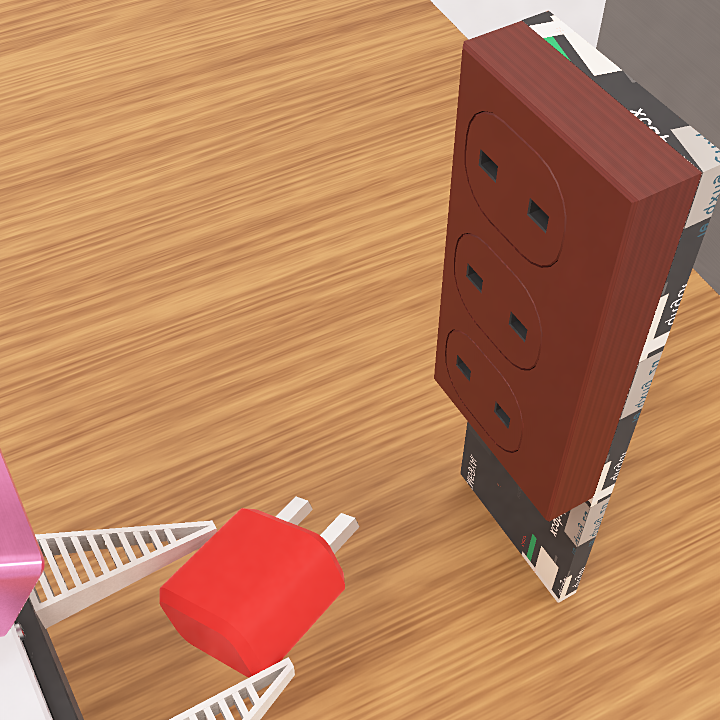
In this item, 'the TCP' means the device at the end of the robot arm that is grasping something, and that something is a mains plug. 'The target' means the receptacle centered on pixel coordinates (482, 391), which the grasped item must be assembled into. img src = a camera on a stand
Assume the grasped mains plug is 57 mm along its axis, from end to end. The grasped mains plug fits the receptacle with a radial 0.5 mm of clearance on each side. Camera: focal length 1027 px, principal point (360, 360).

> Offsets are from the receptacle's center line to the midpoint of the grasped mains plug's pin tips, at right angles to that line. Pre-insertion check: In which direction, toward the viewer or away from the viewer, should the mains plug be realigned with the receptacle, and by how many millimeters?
Toward the viewer, 20.9 mm
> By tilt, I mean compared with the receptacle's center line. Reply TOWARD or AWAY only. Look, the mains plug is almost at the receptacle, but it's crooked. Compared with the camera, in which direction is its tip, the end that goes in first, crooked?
AWAY
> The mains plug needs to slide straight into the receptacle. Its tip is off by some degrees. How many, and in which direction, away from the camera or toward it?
12 degrees, away from the camera.
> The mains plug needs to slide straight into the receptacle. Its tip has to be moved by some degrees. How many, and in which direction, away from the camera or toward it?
12 degrees, toward the camera.
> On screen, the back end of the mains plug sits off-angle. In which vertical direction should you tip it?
Up
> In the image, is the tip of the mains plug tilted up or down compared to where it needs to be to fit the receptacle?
up
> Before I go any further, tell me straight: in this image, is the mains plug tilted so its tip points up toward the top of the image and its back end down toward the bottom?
Yes
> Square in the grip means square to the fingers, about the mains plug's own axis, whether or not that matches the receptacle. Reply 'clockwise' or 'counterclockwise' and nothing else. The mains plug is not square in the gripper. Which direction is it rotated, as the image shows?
counterclockwise
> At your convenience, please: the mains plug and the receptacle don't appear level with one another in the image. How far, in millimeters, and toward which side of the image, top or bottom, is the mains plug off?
Toward the bottom, 12.2 mm
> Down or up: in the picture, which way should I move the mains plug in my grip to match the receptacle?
up
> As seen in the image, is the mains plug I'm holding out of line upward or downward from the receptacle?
downward
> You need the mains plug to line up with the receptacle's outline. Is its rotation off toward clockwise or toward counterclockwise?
It's off toward counterclockwise.
